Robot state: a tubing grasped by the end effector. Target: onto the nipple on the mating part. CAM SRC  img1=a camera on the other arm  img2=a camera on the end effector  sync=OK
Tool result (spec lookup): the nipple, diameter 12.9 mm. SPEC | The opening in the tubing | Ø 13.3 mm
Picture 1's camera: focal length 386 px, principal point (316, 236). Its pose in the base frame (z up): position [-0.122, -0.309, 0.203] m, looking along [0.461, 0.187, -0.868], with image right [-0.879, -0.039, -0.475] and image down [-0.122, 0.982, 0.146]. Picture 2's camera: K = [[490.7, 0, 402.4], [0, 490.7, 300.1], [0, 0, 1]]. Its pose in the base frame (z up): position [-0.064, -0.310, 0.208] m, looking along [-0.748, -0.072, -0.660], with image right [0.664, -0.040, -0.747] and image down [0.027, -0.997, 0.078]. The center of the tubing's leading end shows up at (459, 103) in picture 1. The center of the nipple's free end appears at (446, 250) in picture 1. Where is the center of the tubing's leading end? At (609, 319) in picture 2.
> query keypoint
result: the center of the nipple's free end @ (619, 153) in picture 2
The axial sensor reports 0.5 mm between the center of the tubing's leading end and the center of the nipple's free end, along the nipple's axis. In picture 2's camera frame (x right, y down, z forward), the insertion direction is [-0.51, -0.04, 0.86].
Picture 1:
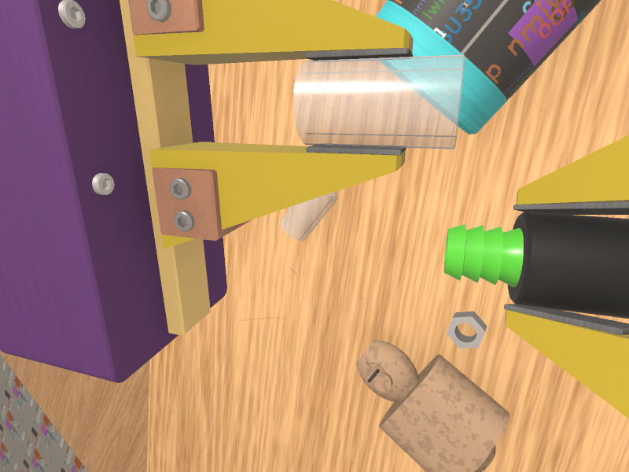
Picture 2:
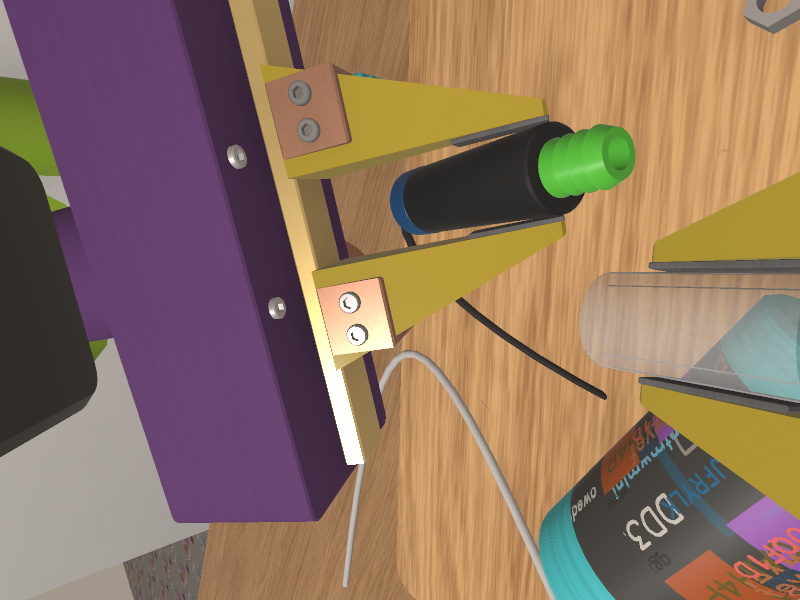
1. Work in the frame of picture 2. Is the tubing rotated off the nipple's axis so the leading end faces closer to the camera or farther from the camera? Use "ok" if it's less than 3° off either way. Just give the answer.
ok

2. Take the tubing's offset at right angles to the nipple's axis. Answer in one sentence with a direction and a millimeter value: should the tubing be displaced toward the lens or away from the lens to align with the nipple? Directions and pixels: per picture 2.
It should be displaced 5.4 mm away from the lens.

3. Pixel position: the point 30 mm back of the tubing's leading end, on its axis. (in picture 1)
(320, 104)

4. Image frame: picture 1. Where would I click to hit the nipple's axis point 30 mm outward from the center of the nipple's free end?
(321, 238)

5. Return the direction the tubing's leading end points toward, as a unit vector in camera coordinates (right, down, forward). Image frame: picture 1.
[0.95, 0.10, -0.30]

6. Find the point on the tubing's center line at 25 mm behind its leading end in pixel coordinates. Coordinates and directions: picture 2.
(757, 332)

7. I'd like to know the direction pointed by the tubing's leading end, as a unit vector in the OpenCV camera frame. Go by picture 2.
[-0.52, -0.05, 0.85]

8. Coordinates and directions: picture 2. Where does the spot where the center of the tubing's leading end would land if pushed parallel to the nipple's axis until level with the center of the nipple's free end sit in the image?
(607, 319)

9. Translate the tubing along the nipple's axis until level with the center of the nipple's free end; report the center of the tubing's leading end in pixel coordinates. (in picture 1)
(462, 103)

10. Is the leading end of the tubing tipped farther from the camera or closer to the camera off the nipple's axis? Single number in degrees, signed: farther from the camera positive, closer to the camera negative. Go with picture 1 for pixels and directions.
-1
